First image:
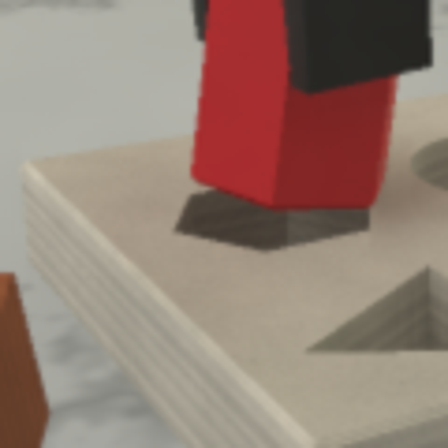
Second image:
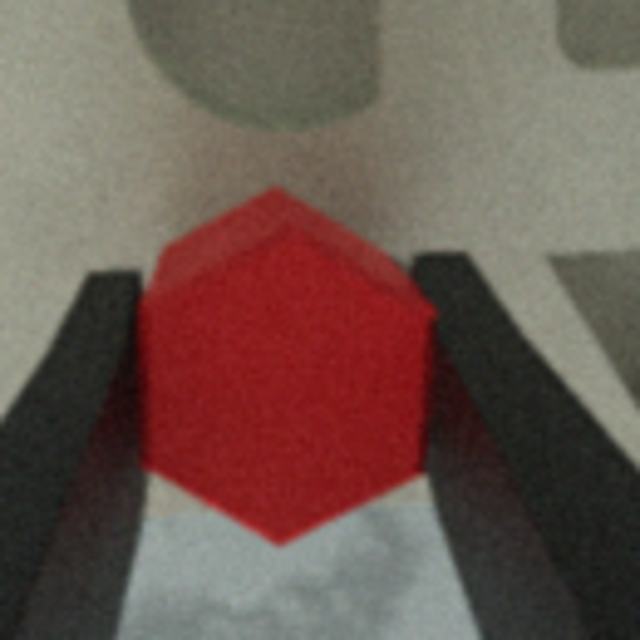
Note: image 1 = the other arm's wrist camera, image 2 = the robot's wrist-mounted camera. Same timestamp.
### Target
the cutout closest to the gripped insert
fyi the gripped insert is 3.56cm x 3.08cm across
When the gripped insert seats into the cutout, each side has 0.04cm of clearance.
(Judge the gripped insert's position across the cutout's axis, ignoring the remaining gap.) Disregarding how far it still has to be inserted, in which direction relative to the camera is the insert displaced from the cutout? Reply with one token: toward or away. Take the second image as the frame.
toward

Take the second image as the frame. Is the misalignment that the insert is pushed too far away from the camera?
No

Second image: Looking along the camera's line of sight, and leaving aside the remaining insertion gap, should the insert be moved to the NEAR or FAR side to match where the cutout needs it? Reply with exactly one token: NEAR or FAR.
FAR

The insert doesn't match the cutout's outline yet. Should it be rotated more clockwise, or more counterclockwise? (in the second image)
It should be rotated more counterclockwise.

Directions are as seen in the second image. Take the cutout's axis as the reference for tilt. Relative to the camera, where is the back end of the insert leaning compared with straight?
Toward the camera

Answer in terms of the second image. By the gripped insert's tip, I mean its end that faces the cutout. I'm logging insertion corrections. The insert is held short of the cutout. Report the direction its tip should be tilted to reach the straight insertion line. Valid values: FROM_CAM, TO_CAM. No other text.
TO_CAM

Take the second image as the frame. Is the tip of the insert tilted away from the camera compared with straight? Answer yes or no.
yes

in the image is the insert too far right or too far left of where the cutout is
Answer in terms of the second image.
too far left
